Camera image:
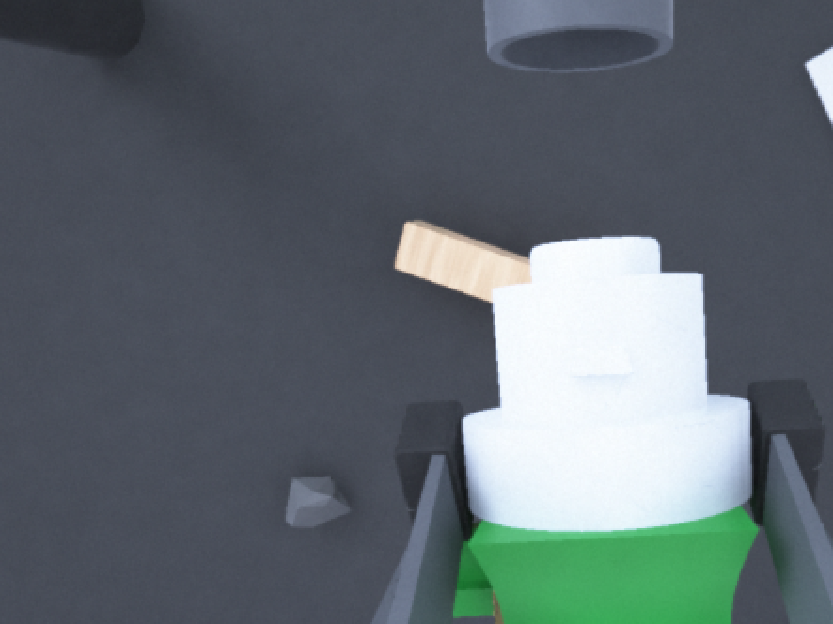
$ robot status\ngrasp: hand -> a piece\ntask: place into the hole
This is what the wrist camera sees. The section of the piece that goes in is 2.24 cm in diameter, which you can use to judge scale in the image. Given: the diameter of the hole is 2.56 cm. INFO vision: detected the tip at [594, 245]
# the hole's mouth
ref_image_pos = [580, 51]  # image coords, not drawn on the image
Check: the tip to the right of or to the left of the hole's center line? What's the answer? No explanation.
right

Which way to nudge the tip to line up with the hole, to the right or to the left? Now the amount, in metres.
0.0011 m left

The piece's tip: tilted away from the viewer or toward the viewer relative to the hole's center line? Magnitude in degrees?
5 degrees away

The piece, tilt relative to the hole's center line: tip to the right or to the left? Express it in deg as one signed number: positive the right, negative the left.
-1

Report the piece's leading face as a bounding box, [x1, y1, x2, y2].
[532, 237, 655, 252]

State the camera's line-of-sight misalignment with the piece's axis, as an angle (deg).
85

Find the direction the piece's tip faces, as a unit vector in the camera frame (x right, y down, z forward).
[-0.07, -0.99, -0.14]

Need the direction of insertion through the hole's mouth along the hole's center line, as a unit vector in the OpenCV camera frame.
[-0.05, -0.97, -0.23]

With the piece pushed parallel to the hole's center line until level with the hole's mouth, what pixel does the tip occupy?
[587, 55]
